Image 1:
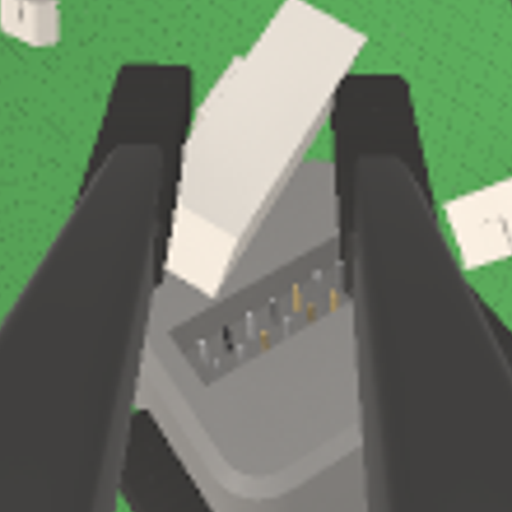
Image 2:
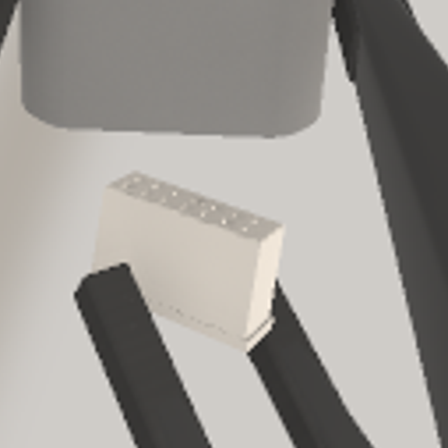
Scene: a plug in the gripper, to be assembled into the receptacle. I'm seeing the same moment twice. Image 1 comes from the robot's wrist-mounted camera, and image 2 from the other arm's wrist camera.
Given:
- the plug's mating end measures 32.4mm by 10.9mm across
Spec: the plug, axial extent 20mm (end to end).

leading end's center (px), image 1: [239, 182]
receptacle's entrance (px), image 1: [279, 304]
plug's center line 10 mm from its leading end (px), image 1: [252, 146]
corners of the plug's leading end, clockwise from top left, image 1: [262, 77], [328, 116], [213, 298], [140, 254]
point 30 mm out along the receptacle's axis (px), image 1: [266, 180]
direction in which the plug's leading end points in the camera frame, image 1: [-0.19, 0.55, 0.81]
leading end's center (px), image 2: [193, 204]
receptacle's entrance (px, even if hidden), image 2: [180, 54]
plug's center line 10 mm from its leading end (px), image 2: [185, 256]
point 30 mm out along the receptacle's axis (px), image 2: [173, 197]
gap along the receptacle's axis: 31.8 mm
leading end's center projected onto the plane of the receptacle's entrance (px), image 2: [202, 54]
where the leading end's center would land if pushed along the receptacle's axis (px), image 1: [256, 314]
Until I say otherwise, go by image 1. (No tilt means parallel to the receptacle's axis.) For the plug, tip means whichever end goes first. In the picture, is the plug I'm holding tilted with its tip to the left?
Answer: Yes
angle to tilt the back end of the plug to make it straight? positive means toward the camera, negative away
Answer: -13°
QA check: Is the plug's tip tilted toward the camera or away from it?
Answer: The tip is tilted 13° away from the camera.
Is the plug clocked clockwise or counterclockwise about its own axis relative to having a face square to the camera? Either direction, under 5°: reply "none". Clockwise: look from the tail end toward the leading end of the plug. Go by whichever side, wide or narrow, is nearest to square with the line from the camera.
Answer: clockwise
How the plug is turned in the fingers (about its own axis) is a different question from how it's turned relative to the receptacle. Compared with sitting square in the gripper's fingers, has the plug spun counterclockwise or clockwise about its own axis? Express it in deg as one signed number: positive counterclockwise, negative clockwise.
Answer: -27
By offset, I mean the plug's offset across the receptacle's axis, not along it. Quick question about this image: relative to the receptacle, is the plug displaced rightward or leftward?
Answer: It's displaced leftward.
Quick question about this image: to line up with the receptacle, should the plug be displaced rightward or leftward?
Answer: It should be displaced rightward.
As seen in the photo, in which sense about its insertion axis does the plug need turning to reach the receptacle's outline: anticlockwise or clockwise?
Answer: clockwise
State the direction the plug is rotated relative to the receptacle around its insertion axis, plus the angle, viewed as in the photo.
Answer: counterclockwise, 29°
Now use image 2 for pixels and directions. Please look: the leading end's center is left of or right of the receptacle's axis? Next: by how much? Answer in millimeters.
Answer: 3.8 mm right
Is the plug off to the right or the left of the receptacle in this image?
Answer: The right
